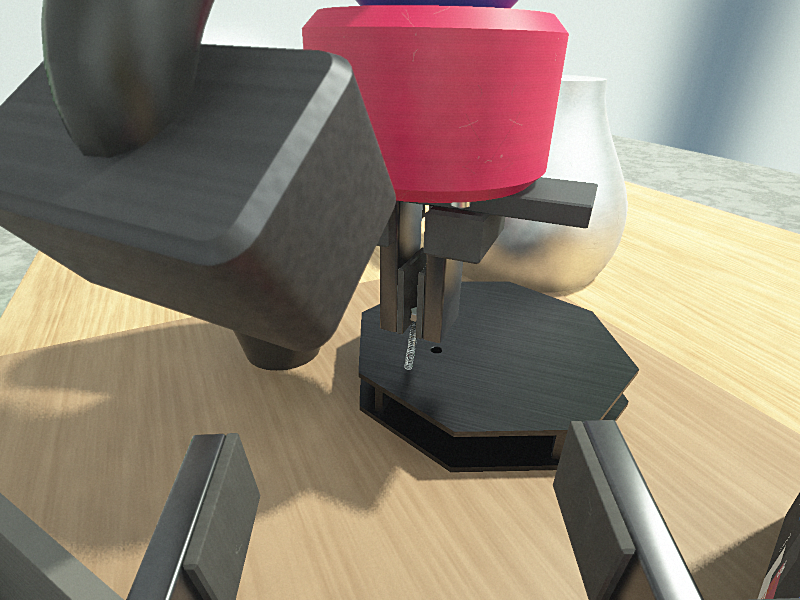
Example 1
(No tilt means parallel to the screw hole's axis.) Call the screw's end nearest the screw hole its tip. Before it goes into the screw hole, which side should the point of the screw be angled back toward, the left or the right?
It should be angled back toward the right.
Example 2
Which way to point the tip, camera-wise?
Toward the camera.
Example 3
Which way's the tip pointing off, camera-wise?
Away from the camera.
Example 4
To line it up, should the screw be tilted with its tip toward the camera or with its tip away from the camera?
Tilt it 4° with its tip toward the camera.
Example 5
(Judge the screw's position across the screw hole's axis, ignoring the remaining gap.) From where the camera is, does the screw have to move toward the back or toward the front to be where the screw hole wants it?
back
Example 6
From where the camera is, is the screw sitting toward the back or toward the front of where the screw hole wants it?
front
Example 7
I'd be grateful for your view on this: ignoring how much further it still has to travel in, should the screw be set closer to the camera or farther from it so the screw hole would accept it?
farther
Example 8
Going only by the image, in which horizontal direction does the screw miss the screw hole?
Leftward
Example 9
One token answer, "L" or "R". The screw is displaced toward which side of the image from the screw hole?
L
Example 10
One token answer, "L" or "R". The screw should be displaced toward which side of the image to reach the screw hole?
R
